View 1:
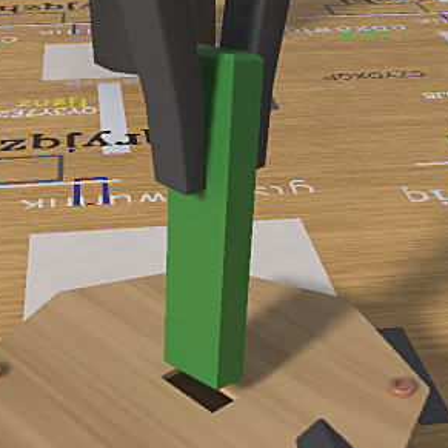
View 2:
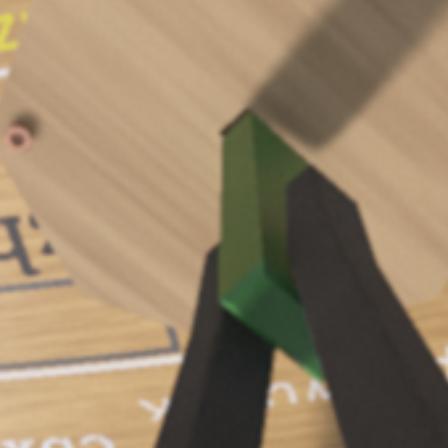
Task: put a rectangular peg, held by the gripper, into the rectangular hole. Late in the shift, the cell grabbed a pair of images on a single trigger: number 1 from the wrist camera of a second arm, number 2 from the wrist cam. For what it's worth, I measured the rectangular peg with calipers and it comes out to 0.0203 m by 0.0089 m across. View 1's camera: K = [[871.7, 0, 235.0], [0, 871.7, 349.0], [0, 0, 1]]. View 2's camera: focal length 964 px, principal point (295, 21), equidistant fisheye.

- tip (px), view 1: (202, 373)
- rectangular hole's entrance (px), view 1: (198, 387)
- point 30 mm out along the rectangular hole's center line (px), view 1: (197, 287)
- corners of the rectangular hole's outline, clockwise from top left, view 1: (159, 376), (186, 362), (239, 397), (212, 413)
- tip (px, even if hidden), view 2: (269, 153)
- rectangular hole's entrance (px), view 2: (265, 149)
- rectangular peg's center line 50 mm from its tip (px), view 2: (281, 244)
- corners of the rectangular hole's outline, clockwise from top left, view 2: (217, 132), (246, 106), (312, 164), (283, 189)
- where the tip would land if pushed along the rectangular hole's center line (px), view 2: (269, 145)
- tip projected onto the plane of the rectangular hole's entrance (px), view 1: (202, 385)
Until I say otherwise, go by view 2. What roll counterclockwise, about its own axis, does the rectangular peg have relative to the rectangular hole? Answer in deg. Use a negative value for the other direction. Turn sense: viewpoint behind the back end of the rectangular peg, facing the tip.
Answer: 0
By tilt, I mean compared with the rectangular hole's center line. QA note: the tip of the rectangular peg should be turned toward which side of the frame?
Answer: Right
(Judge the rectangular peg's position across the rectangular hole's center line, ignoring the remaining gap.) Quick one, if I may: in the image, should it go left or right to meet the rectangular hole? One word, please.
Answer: left
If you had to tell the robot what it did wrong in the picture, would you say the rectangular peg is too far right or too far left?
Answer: I'd say it's too far right.
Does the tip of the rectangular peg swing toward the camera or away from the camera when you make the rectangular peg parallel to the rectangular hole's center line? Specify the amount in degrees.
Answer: toward, 10°
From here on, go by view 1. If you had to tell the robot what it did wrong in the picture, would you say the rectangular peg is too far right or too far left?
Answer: I'd say it's too far right.
